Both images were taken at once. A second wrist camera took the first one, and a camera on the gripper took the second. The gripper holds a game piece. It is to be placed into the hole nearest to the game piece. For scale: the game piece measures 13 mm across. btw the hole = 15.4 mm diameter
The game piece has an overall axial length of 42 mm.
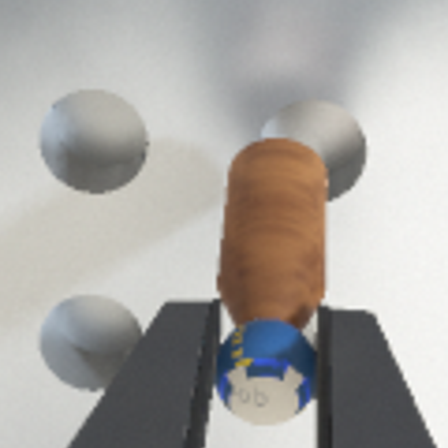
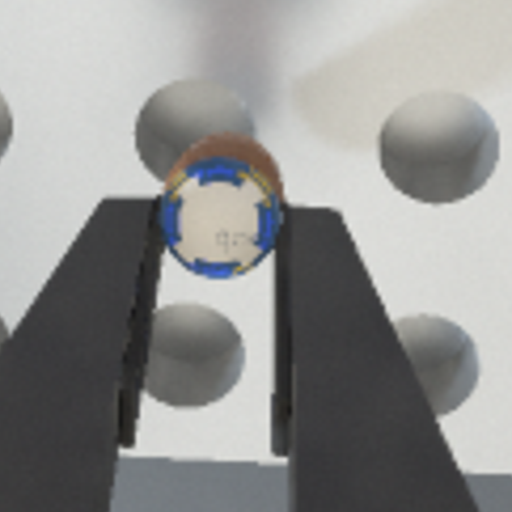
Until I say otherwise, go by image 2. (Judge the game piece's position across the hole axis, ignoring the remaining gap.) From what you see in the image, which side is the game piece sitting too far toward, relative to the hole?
The right
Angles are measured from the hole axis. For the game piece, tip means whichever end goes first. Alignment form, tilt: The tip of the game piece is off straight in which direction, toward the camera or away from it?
The tip is off straight by 18.4° away from the camera.
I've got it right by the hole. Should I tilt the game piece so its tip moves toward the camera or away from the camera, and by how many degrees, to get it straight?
Tip toward the camera, 18.4°
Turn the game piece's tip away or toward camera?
toward
